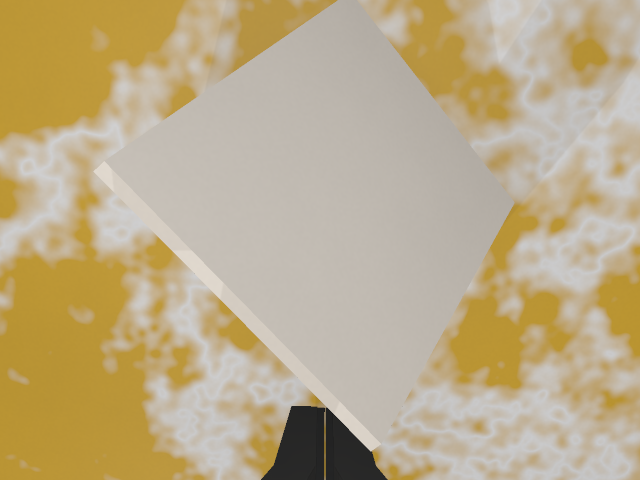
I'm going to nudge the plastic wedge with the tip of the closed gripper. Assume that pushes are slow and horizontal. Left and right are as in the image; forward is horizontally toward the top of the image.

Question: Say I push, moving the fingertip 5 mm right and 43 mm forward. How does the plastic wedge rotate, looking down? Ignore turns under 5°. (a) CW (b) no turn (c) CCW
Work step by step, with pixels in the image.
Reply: The push goes from (324, 450) to (349, 274).
In the image, it goes mostly up.
The center of mass is at (329, 206). Projected to the push's height, it's at (329, 201).
The push's line passes right of the center of mass.
Pushing up, right of the center of mass, turns it counterclockwise.
Answer: c
